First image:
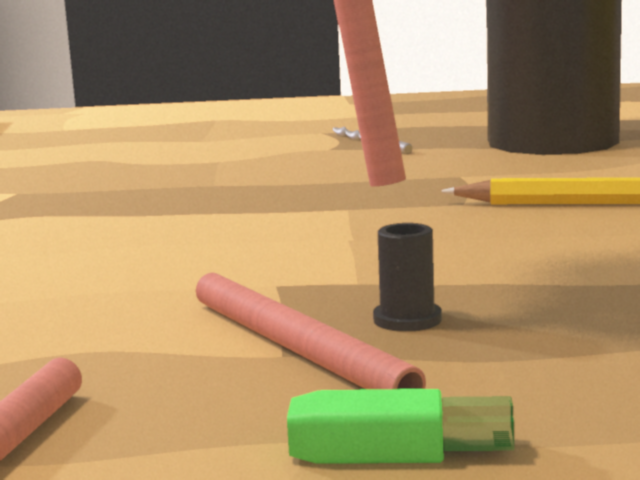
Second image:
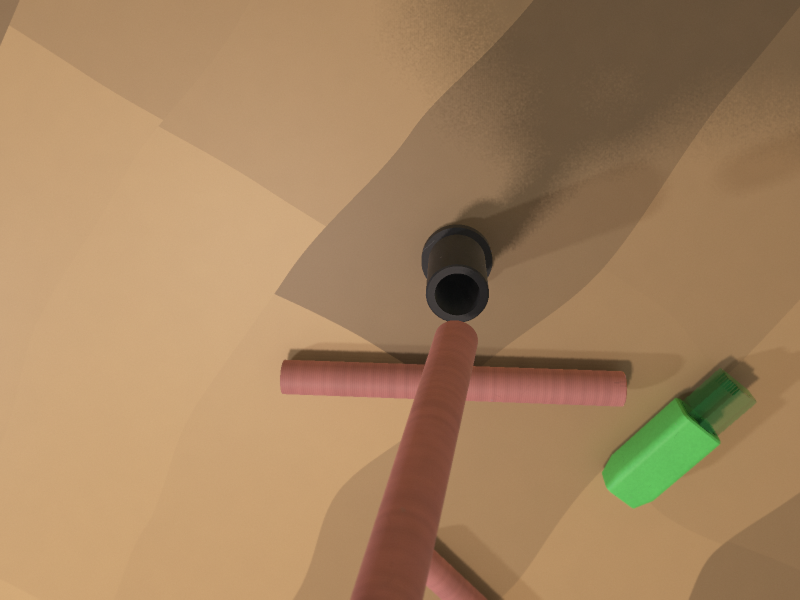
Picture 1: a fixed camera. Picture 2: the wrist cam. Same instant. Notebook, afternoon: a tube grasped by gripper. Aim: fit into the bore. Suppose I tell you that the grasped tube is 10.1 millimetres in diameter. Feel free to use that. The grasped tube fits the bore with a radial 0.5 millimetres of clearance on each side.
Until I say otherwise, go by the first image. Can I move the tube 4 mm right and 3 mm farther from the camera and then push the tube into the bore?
Not yet. Tilt the tube's rear end 9° right and 3° closer to the camera, pivoting on its tip. Then make that move, and push it straight in.
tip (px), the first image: (388, 181)
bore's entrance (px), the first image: (405, 229)
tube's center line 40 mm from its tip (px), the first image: (360, 37)
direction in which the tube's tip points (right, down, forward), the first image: [0.20, 0.96, 0.20]
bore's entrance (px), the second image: (457, 294)
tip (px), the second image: (456, 339)
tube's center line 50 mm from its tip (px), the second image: (417, 486)
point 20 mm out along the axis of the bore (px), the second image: (457, 328)
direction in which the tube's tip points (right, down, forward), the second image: [0.20, -0.46, 0.86]
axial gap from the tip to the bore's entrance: 15 mm
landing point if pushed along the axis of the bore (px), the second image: (455, 314)
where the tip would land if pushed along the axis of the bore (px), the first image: (389, 232)
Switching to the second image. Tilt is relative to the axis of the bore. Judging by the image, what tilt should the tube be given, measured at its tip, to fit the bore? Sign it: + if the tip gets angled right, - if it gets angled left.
-8°
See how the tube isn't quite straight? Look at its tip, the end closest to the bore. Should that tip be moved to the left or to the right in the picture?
Left
